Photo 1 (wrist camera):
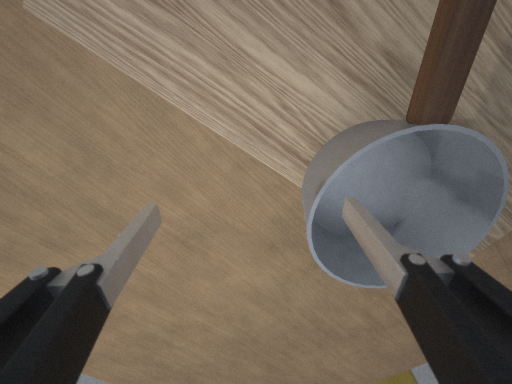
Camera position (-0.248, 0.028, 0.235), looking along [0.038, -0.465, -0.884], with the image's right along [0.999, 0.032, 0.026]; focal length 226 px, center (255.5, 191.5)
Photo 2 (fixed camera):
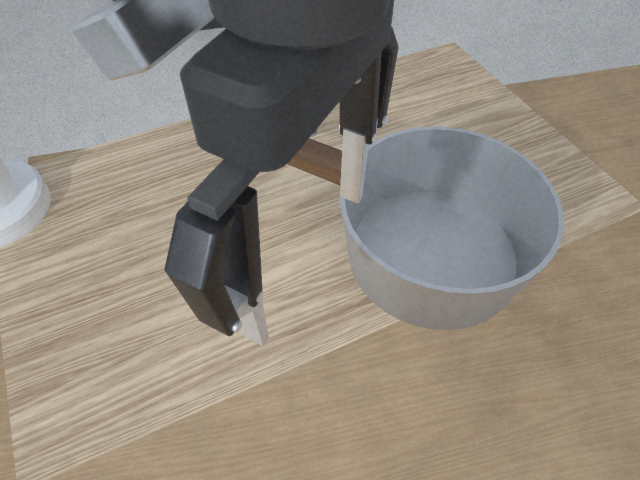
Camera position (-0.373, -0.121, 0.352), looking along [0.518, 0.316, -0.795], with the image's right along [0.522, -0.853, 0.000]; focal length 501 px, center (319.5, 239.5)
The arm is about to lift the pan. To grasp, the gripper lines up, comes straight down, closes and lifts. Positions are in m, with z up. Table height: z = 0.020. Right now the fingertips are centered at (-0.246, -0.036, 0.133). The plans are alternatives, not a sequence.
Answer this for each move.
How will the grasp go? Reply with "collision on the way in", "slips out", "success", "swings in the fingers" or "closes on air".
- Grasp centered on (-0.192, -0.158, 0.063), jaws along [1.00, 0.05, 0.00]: collision on the way in
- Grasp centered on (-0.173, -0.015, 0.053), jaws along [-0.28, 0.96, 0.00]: swings in the fingers
